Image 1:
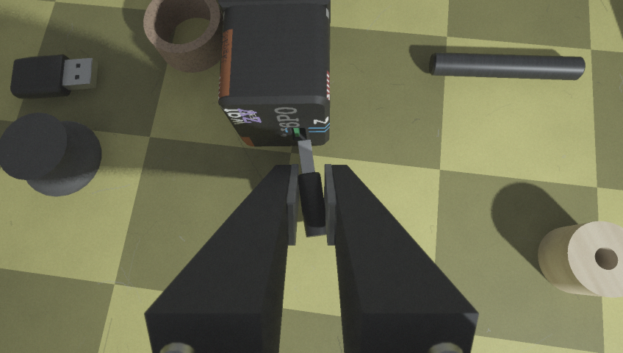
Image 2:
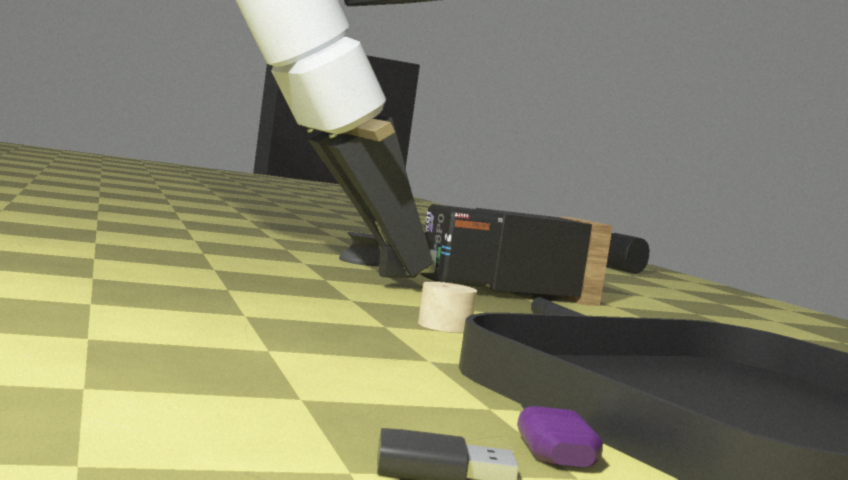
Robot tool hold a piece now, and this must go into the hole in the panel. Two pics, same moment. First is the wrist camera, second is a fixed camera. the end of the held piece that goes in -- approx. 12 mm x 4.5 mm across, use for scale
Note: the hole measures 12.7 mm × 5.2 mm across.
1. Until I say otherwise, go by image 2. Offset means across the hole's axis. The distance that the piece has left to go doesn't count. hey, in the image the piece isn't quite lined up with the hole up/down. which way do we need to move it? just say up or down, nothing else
up
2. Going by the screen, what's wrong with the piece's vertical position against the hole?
It's low
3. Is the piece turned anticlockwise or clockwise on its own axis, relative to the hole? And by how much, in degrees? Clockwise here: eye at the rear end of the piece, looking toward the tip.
2° clockwise
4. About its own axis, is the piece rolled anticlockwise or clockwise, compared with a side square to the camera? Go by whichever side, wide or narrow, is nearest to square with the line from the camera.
clockwise
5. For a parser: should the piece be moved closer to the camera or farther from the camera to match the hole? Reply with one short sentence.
It should be moved farther from the camera.
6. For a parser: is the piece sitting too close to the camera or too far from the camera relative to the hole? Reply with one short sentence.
It is too close to the camera.
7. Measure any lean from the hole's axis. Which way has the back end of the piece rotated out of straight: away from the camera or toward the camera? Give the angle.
Toward the camera, 7°
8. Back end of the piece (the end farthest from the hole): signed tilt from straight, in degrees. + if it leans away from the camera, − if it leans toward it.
-7°
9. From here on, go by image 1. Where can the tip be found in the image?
(304, 144)
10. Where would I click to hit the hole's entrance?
(298, 134)
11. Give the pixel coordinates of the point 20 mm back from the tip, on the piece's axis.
(311, 199)
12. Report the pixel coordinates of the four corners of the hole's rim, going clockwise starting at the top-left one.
(289, 128), (305, 127), (307, 140), (293, 140)
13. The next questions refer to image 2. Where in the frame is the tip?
(433, 260)
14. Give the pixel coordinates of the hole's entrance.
(437, 255)
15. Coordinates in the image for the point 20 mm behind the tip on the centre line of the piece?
(403, 261)
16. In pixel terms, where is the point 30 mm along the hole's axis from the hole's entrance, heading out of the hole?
(388, 251)
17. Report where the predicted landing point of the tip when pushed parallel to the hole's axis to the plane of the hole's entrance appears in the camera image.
(438, 261)
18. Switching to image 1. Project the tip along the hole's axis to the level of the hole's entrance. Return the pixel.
(304, 137)
